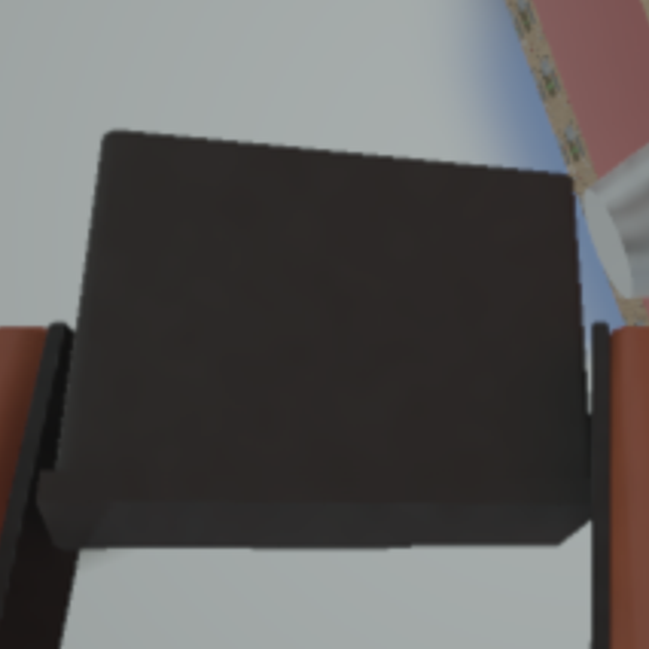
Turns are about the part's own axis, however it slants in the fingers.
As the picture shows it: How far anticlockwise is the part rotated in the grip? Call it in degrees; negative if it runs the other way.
-18
